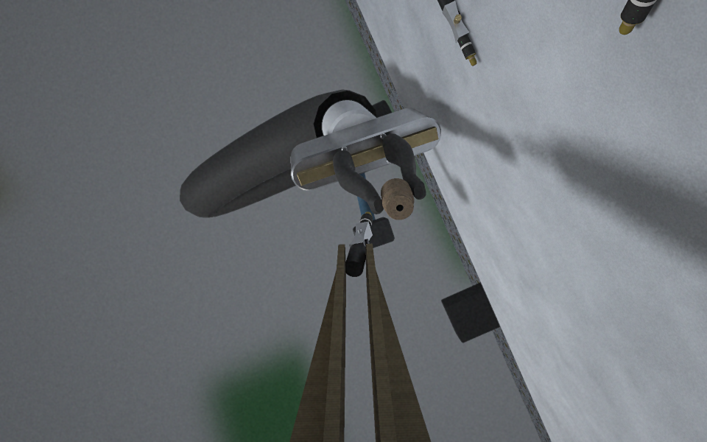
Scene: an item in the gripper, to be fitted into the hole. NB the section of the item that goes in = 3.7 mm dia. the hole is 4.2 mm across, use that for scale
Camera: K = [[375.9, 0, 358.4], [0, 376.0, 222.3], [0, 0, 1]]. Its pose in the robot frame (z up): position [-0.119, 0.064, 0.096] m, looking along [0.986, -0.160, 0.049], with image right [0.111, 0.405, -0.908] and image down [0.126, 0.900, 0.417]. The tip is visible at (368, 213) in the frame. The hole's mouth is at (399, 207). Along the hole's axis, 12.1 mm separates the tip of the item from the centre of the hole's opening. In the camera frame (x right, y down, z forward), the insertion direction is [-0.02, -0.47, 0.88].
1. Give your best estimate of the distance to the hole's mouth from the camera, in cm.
22.2 cm
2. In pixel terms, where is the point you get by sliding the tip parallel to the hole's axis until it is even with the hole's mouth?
(367, 204)
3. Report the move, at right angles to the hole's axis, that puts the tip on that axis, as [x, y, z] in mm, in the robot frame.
[3.8, 9.2, -16.4]
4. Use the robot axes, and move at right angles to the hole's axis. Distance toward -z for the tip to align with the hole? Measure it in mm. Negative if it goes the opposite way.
+16.4
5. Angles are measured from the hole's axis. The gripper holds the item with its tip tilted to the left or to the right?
The tip is tilted to the right.
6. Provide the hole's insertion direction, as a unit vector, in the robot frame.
[0.81, -0.58, -0.14]
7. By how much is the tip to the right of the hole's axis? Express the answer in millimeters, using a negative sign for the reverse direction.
-18.3
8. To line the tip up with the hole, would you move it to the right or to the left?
Right
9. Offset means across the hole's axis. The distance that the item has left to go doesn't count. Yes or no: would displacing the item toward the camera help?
No
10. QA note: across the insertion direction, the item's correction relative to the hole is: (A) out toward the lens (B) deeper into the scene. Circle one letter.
B
